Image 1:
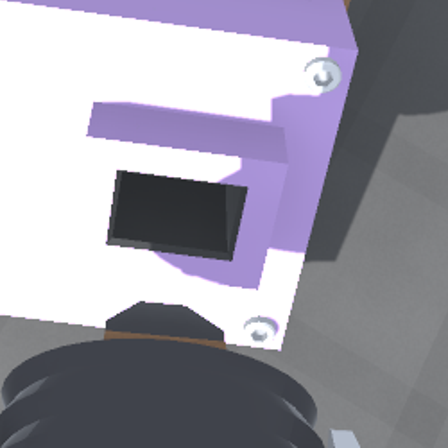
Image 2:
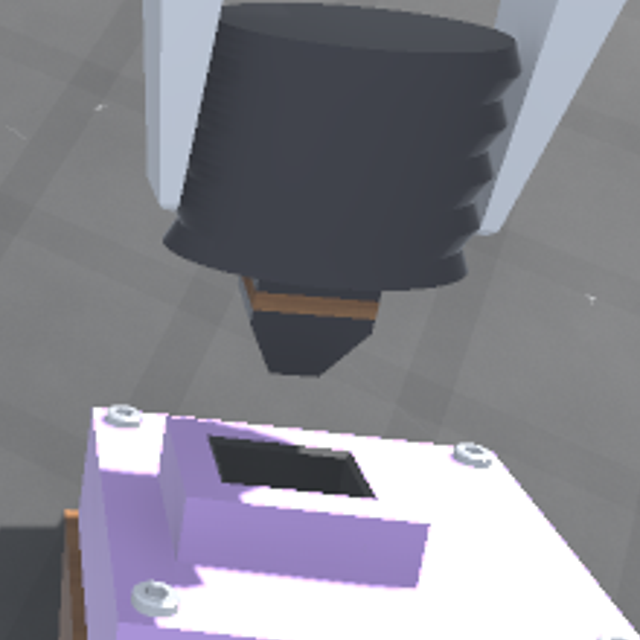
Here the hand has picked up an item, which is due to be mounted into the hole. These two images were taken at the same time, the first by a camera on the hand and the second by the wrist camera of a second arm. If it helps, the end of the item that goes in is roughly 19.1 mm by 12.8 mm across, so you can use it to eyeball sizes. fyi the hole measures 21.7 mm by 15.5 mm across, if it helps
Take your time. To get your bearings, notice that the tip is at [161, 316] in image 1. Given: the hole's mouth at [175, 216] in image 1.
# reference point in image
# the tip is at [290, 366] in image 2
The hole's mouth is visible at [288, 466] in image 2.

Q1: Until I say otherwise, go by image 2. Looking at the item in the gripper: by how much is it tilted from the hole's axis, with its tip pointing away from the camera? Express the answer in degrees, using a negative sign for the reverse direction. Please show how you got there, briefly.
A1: If it were straight, the item would be seen about 71° from end-on
It's seen about 60° from end-on
Its rear end leans 71 - 60 = 11° towards the camera, so its tip points away from the camera
Answer: 11
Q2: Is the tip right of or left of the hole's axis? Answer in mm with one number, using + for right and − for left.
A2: -2.3
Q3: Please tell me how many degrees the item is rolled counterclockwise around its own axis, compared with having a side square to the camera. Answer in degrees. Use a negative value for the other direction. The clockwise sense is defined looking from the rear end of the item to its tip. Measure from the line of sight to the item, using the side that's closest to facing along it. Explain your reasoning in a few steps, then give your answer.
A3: Across its tip, its midline runs from [266, 364] to [314, 368]
Square to the camera, that would run from [266, 360] to [315, 372]
So it's rolled about 17° counterclockwise
Answer: 17
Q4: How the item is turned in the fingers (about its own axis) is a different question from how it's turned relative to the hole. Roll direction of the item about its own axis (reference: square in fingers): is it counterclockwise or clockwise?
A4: clockwise
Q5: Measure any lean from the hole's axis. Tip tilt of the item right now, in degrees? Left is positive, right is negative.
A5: +2°
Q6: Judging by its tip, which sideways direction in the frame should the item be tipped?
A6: Right
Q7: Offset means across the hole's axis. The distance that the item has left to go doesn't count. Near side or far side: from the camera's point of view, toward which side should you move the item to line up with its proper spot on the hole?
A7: Near side
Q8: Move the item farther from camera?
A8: No
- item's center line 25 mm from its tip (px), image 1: [160, 425]
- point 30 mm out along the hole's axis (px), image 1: [169, 353]
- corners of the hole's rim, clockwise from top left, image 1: [121, 174], [241, 190], [227, 256], [111, 241]
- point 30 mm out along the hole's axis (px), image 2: [319, 286]
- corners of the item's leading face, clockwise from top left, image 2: [263, 355], [311, 359], [318, 377], [269, 373]
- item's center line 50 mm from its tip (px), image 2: [351, 81]
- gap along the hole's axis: 12.5 mm
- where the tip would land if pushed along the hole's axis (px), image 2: [278, 436]
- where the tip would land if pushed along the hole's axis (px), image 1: [164, 263]
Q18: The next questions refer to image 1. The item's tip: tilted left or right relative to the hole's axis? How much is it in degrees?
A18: left, 2°
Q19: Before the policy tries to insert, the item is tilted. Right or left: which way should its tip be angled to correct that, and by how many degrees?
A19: Right, 2 degrees
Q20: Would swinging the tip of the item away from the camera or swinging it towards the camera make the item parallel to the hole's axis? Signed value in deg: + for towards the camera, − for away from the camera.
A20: 11
